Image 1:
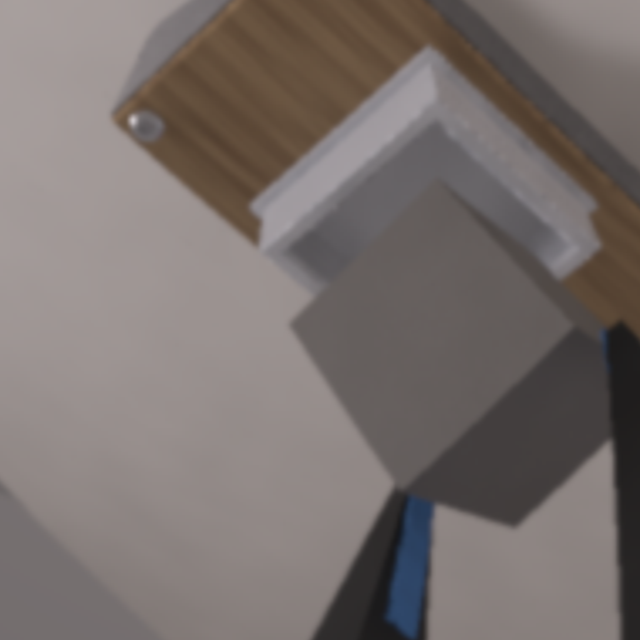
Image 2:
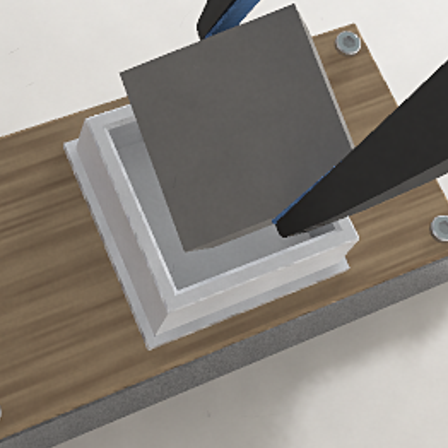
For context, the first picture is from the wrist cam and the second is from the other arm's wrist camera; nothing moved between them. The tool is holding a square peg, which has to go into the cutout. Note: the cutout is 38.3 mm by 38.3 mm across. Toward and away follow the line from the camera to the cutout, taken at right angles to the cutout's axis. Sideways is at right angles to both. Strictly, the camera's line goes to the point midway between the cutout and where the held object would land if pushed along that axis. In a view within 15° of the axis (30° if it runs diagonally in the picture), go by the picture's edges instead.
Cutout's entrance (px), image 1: (432, 253)
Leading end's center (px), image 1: (418, 288)
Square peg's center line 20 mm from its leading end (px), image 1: (479, 363)
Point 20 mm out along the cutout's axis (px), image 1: (441, 311)
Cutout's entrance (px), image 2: (222, 178)
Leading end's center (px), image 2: (261, 137)
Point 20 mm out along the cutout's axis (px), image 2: (243, 142)
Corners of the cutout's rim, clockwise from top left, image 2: (108, 128), (263, 77), (336, 228), (178, 289)
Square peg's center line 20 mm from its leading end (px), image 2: (250, 132)
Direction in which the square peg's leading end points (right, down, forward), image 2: [0.11, 0.16, 0.98]
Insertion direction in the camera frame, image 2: [-0.23, 0.49, 0.84]
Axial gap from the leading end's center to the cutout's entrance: 18 mm
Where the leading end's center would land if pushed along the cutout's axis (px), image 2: (242, 169)
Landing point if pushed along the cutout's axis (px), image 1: (412, 238)
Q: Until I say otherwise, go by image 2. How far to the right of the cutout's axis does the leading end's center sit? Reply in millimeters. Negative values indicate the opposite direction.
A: 3
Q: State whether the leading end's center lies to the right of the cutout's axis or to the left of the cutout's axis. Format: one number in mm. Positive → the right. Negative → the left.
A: 3
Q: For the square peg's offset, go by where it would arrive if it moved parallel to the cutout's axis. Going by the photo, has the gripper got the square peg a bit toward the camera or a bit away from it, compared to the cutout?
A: A bit away from the camera, 4 mm.
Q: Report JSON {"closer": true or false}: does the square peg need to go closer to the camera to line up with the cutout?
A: {"closer": true}
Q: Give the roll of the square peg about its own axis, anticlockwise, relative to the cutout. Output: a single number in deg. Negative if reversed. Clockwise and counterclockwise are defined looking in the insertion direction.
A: -3
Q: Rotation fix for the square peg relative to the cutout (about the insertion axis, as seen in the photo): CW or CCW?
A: CCW
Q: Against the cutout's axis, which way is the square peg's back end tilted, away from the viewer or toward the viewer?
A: Toward
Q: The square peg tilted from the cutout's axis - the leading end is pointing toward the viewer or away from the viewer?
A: Away
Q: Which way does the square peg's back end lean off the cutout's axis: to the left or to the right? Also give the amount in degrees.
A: 7° left
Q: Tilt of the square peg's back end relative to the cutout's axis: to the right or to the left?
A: Left
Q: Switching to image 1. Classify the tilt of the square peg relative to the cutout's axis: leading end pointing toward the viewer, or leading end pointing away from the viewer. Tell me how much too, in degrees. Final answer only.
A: 15° toward
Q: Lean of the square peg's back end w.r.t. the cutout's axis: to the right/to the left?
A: Right
